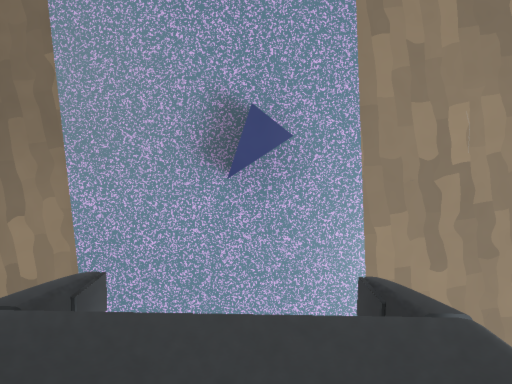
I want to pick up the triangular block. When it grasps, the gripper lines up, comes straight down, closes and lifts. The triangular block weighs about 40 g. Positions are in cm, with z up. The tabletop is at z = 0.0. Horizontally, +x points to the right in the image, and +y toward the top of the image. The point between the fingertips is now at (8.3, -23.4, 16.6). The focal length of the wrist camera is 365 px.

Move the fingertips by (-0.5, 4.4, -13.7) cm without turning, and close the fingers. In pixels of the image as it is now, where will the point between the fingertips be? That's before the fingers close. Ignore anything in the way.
(234, 174)

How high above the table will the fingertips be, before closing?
2.9 cm

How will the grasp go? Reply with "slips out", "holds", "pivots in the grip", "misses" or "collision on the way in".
holds

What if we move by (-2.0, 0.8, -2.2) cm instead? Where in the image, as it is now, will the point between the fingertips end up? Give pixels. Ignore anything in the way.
(194, 259)

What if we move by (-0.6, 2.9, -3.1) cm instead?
(223, 215)

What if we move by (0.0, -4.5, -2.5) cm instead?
(235, 360)

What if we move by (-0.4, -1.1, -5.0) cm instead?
(230, 280)
